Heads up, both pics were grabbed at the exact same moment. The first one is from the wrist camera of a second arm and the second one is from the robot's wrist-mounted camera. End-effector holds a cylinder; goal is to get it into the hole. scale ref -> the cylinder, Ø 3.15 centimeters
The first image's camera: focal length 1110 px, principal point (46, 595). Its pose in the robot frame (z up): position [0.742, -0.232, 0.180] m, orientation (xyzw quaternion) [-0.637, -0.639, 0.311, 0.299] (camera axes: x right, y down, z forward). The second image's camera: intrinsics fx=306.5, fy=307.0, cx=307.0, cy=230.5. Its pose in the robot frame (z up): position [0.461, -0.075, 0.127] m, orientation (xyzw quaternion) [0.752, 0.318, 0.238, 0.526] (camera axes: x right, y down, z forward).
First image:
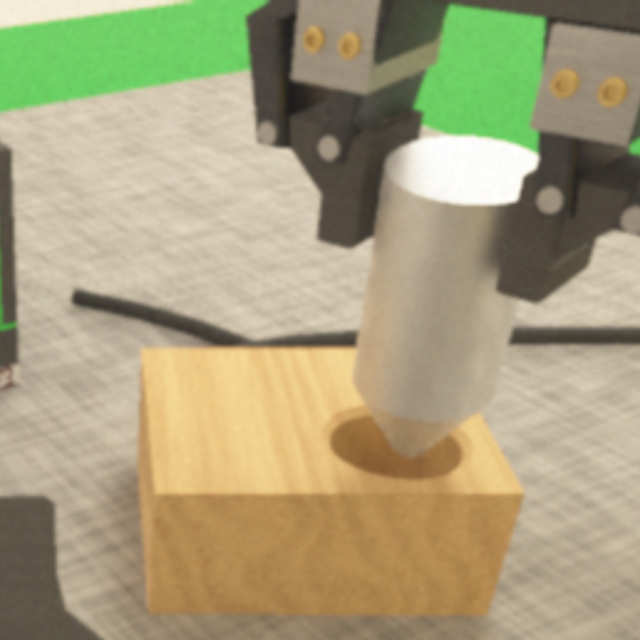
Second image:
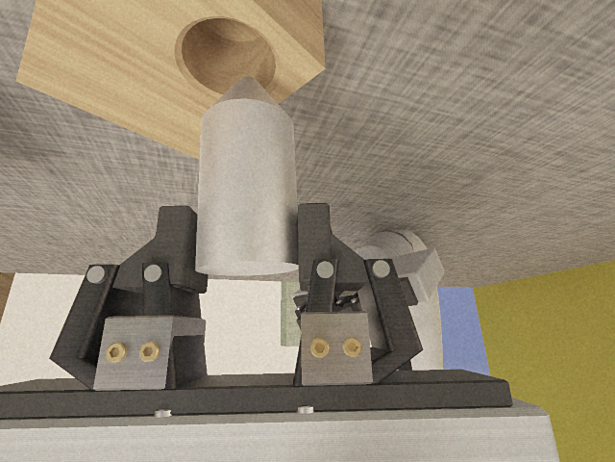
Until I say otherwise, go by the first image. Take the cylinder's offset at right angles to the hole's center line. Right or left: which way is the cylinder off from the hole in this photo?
It's off to the right.
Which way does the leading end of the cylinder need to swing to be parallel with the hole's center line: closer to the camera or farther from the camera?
Closer
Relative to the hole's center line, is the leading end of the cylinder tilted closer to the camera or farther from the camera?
Farther
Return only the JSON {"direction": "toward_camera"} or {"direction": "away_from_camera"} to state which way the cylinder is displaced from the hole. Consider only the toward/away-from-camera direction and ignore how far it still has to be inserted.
{"direction": "toward_camera"}
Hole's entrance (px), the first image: (396, 439)
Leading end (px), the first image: (408, 448)
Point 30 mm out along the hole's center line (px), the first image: (420, 326)
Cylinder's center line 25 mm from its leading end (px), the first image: (427, 358)
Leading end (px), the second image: (248, 83)
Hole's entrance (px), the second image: (229, 67)
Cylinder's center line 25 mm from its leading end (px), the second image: (248, 144)
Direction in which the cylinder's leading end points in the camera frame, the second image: [-0.05, -0.97, 0.25]
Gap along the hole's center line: 2.1 mm
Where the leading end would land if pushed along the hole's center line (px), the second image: (248, 78)
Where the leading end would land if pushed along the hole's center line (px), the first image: (407, 456)
